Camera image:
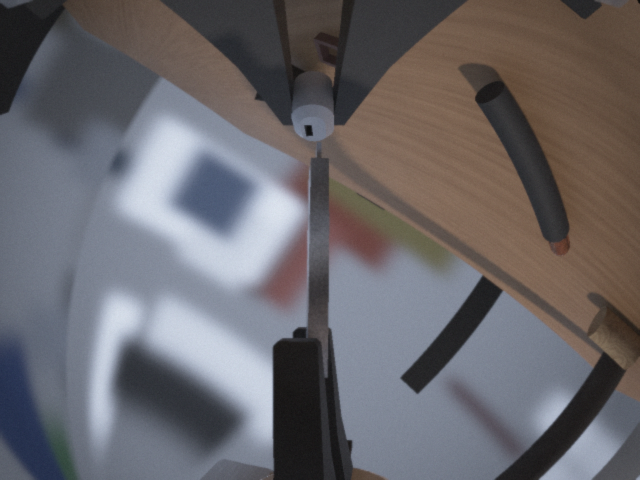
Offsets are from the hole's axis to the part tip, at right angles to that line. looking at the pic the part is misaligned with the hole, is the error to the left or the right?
to the right
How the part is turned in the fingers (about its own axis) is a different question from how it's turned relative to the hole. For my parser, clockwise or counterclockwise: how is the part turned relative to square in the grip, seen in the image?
clockwise
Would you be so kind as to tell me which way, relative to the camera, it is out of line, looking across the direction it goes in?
Away from the camera
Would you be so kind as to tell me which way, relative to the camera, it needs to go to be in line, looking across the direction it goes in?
Toward the camera
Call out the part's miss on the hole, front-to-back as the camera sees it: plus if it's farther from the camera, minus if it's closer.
+1.9 mm
